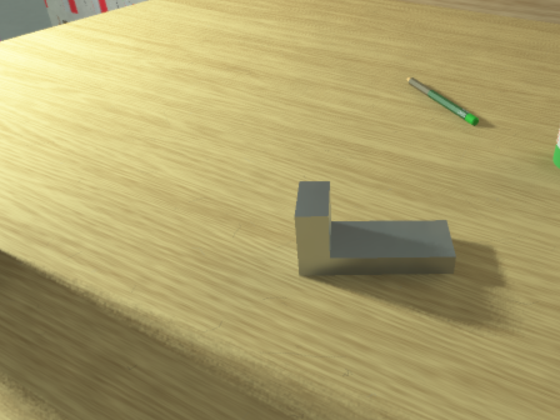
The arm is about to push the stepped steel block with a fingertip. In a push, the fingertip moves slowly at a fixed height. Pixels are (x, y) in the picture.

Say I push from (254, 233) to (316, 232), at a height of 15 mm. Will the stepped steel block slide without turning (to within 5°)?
Yes.
